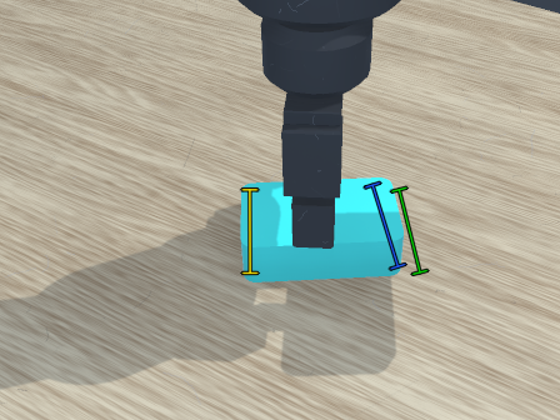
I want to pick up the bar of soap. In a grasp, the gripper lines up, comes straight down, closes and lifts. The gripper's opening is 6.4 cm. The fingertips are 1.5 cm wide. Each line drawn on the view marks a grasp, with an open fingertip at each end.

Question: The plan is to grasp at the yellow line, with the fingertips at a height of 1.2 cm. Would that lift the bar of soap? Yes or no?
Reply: Yes
